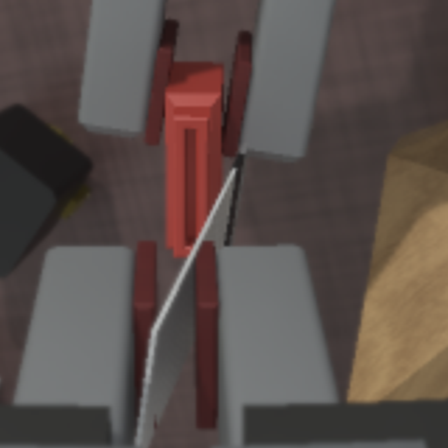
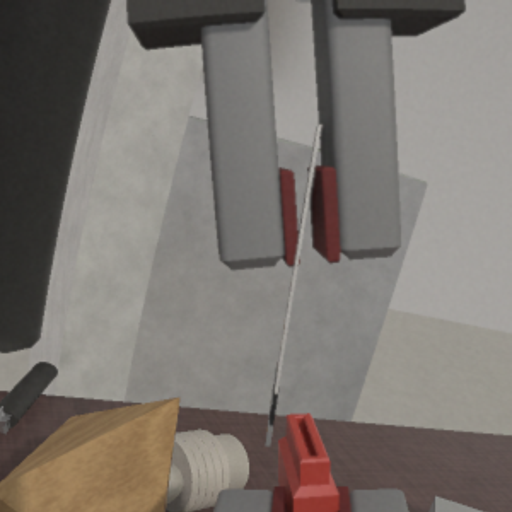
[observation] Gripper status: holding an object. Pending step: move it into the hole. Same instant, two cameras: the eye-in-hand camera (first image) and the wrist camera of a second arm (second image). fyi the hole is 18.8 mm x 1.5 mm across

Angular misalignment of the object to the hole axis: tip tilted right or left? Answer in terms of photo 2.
Left
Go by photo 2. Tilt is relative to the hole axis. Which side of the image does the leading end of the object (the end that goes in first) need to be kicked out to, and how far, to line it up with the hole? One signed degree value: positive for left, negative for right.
-9°
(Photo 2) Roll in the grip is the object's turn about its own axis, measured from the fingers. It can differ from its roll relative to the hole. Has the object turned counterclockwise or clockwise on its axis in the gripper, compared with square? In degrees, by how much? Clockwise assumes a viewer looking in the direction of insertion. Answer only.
Clockwise, 8 degrees
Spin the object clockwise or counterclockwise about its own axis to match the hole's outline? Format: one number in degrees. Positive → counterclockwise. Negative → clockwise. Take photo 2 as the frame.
8
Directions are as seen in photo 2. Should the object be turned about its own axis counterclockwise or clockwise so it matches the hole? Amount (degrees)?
Counterclockwise, 8 degrees
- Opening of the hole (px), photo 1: (191, 190)
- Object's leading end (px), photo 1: (237, 201)
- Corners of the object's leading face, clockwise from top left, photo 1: (243, 143), (249, 144), (230, 257), (225, 256)
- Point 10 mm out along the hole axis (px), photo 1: (187, 218)
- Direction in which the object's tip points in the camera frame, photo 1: [0.22, -0.29, 0.93]
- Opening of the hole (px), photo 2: (306, 434)
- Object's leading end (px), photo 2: (269, 426)
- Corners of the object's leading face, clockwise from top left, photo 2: (269, 409), (273, 409), (270, 446), (265, 446)
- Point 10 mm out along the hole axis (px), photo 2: (306, 384)
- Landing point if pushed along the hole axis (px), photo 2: (270, 434)
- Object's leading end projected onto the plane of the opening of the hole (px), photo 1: (237, 197)
